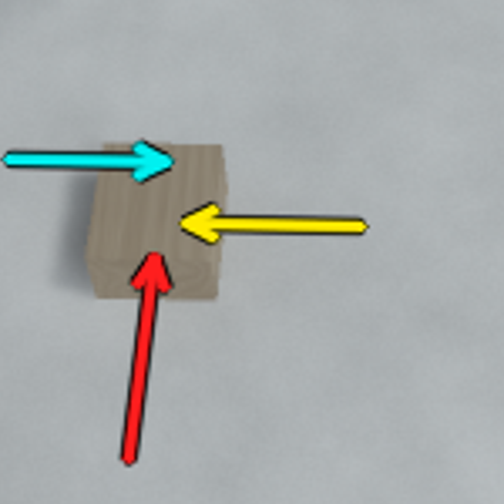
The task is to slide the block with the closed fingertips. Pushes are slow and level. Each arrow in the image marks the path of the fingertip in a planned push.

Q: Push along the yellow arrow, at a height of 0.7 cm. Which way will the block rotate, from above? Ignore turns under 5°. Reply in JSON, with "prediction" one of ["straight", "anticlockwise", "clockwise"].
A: {"prediction": "straight"}

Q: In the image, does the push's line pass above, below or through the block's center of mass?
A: Through it

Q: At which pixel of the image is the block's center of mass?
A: (159, 221)

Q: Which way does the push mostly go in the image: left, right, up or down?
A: left

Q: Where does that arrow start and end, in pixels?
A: From (361, 226) to (186, 223)
